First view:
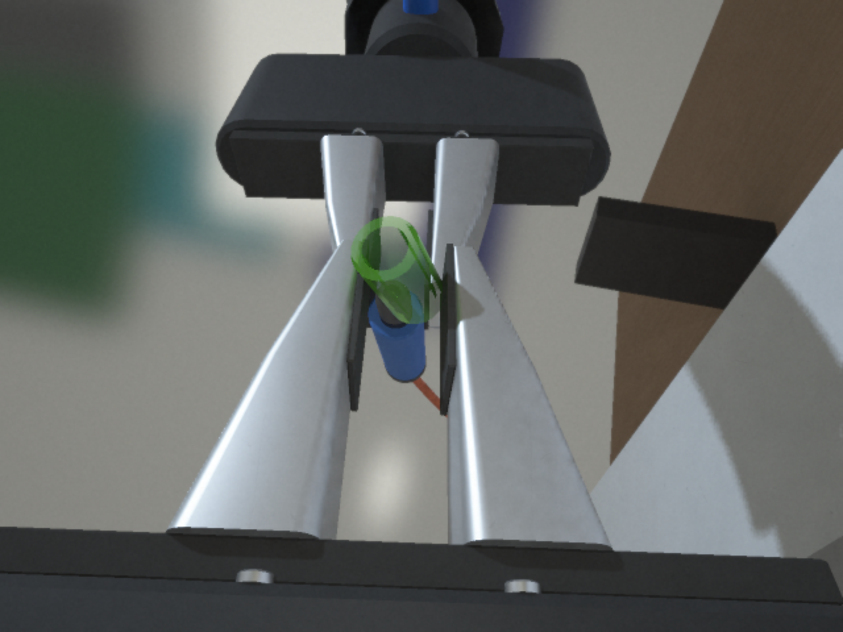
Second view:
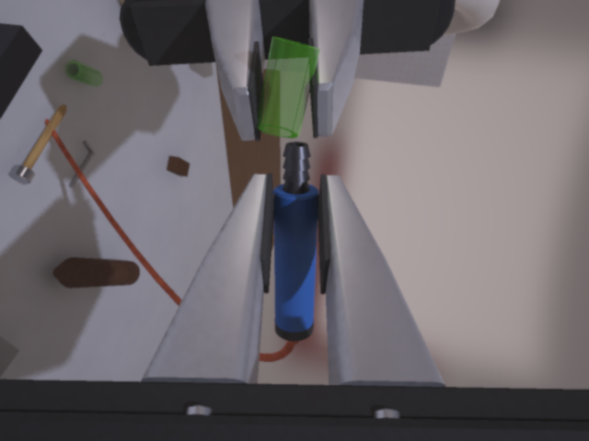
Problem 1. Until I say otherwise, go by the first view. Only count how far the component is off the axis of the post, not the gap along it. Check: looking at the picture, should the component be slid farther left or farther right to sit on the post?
Farther left
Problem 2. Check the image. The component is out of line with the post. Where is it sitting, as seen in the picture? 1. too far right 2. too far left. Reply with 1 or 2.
1
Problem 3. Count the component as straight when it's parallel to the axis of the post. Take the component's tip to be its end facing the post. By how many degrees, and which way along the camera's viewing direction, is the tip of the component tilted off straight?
3° toward the camera
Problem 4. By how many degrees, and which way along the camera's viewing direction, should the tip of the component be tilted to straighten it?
3° away from the camera
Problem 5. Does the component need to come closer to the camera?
No.
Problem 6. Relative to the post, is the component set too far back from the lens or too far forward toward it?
Too far forward toward the lens, 3.0 mm.
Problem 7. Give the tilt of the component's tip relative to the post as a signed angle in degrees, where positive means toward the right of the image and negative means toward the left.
+12°
